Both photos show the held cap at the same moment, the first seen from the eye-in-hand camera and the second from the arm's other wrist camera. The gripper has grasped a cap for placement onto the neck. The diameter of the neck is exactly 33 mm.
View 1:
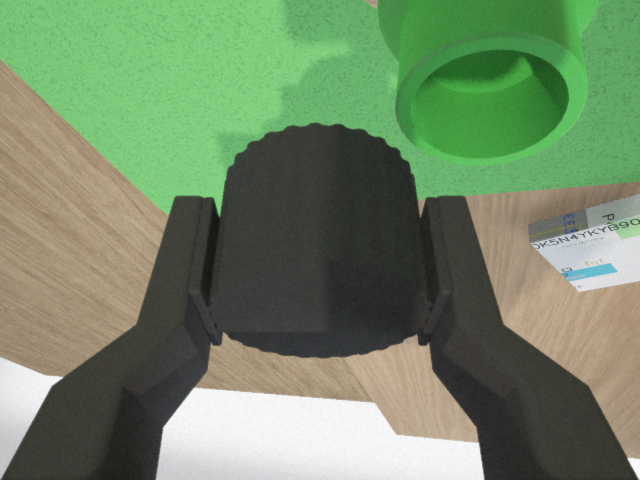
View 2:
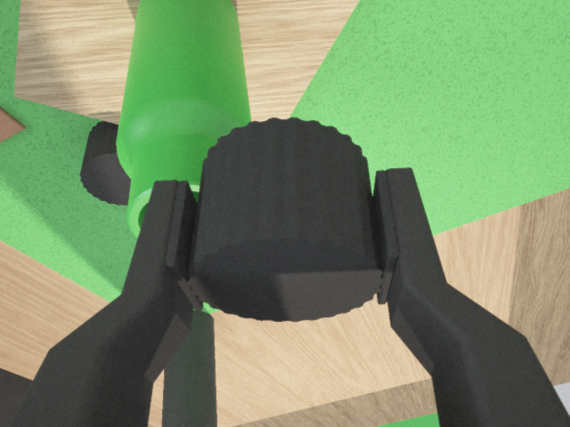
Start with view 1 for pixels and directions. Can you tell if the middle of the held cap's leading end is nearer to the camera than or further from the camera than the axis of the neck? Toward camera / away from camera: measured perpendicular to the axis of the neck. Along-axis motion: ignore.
further

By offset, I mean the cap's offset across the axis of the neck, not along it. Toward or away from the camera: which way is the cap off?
Away from the camera

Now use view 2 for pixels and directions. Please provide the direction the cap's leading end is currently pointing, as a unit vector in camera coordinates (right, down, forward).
[0.00, -0.83, 0.56]

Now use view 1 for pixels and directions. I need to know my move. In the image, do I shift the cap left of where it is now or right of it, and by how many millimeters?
Right of it, 31 mm

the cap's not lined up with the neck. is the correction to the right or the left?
to the right

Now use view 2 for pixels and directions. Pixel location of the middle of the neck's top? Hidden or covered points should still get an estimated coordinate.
(187, 222)

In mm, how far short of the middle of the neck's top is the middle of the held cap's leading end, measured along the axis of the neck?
8 mm

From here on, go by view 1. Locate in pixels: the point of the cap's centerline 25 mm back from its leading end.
(319, 298)

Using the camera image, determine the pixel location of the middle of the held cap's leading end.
(319, 193)

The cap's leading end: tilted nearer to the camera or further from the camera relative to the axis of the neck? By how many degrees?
further, 4 degrees

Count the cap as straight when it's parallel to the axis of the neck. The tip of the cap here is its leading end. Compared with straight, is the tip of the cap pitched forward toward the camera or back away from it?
The tip is pitched back away from the camera.

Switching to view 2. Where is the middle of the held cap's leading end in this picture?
(285, 177)

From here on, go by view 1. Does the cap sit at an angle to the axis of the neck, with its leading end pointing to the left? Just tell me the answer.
yes

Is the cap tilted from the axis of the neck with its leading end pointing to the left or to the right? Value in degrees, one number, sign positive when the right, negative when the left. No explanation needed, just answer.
-8

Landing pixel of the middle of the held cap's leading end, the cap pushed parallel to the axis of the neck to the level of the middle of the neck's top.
(324, 164)

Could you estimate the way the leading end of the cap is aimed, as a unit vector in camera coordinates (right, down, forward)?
[0.00, -0.83, 0.56]

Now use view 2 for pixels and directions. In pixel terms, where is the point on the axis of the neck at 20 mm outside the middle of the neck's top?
(186, 282)

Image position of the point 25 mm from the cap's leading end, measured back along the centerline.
(285, 269)

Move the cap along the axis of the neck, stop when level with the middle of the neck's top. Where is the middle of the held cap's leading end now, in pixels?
(281, 155)

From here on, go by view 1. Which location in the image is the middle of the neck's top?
(486, 110)

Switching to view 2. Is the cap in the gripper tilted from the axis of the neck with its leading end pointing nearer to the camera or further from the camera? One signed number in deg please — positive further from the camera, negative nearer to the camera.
-6

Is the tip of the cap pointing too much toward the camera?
Yes

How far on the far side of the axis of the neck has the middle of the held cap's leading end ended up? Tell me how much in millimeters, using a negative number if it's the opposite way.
-24

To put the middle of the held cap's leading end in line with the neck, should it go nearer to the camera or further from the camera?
further
